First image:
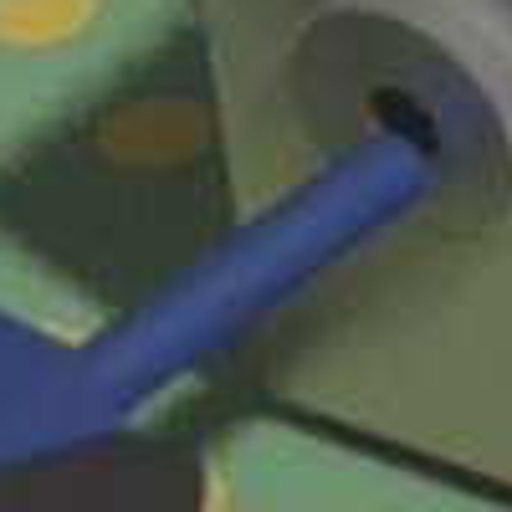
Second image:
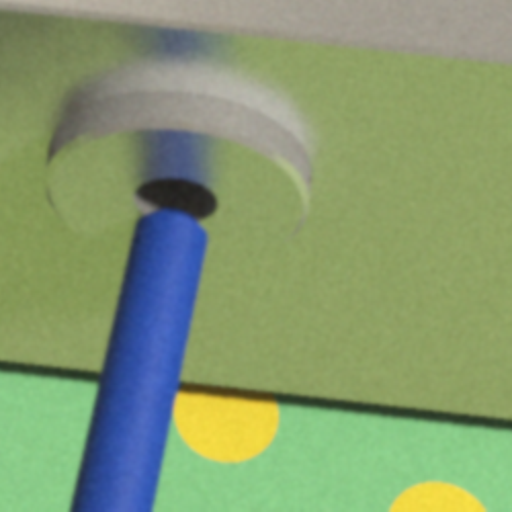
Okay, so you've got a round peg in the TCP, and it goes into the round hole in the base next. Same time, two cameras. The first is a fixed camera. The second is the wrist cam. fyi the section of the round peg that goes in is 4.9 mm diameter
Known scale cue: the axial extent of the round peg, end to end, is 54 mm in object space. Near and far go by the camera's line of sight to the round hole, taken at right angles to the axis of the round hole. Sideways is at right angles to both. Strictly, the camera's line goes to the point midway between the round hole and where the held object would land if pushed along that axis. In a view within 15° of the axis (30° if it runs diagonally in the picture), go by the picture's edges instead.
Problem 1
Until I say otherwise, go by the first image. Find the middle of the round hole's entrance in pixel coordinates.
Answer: (402, 125)

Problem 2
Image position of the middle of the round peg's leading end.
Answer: (403, 159)

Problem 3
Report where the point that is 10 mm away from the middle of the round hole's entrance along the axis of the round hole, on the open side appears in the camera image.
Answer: (302, 213)

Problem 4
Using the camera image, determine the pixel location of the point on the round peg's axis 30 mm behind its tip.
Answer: (48, 419)

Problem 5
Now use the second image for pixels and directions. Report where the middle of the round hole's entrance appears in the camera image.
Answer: (175, 200)

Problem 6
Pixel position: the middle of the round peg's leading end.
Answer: (173, 224)

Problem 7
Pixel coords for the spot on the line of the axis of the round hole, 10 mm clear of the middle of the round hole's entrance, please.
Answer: (162, 337)

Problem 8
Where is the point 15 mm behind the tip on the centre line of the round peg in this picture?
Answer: (128, 430)

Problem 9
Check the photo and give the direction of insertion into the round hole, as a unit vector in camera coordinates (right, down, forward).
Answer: [0.11, -0.76, 0.64]

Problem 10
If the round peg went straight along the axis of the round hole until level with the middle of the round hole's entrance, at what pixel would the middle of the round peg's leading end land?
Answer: (173, 220)

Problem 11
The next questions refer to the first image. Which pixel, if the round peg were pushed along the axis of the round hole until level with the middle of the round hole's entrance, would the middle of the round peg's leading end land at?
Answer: (407, 157)

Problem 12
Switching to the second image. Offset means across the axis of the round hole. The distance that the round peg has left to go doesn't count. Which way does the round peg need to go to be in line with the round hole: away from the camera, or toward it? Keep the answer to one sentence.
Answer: It needs to go toward the camera.

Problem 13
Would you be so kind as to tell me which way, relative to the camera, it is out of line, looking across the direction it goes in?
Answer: Away from the camera

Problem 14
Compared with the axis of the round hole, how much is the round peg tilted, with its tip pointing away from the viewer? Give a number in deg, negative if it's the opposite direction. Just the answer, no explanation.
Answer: 0

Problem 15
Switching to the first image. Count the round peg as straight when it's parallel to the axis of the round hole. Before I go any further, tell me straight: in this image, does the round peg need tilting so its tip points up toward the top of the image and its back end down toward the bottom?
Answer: Yes

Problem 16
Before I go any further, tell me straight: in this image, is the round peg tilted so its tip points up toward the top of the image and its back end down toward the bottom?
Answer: No
